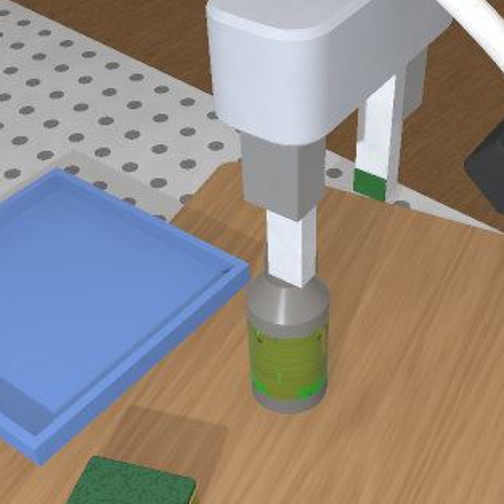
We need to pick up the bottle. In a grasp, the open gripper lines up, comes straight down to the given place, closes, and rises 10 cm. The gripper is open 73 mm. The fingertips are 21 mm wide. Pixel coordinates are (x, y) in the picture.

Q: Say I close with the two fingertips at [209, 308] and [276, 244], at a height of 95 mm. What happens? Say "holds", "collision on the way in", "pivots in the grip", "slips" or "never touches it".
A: slips
